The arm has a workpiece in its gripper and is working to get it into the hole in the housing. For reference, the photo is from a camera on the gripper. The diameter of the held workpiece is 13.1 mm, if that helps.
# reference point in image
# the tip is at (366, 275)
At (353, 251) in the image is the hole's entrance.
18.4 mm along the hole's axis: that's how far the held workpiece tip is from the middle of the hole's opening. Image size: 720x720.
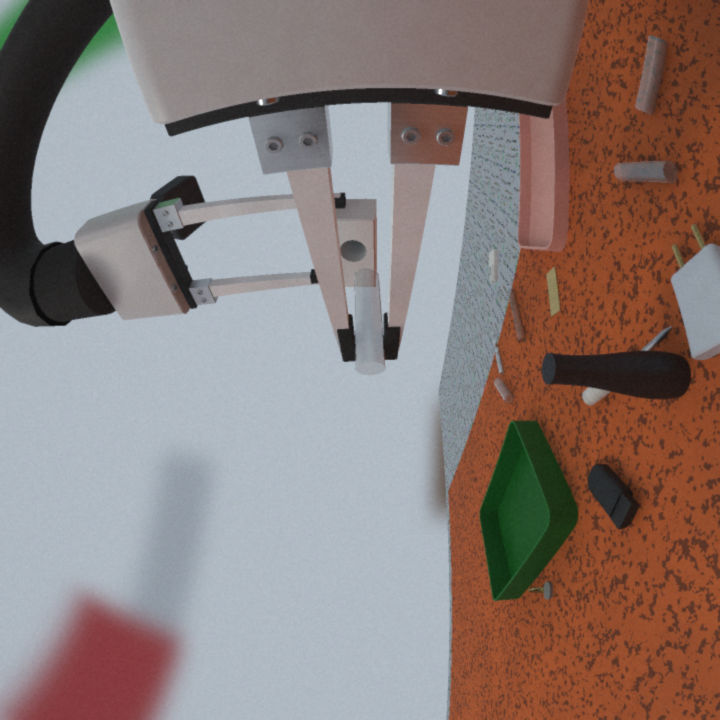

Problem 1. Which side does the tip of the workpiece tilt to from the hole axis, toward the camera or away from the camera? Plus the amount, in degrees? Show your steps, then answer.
Tip at (366, 275)
50 mm back along its center line: (370, 359)
If it were straight, that would be at (359, 350)
The difference has a component of 9.6 px away from the camera
At about 1.4 px/mm, that's 9.6 / 1.4 = 6.9 mm
Its back end leans asin(6.9 / 50) = 8° that way, so its tip points toward the camera
Final answer: toward, 8°

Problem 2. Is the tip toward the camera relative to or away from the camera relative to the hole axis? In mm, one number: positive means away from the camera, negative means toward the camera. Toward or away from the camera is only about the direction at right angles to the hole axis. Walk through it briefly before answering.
Tip at (366, 275), hole at (353, 251)
Gap along the axis ≈ 18.4 mm
Pushed straight in, it lands at (368, 255)
Its miss has a component of 2.6 px away from the camera
Scale that way ≈ 1.43 px/mm
Offset = 2.6 / 1.43 = 1.8 mm
Final answer: 1.8

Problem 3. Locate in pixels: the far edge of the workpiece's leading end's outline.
(365, 283)

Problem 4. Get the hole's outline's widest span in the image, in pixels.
27 px

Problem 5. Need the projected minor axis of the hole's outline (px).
21 px

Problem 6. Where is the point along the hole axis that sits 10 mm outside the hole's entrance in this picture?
(351, 261)

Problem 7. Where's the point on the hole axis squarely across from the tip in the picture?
(349, 271)
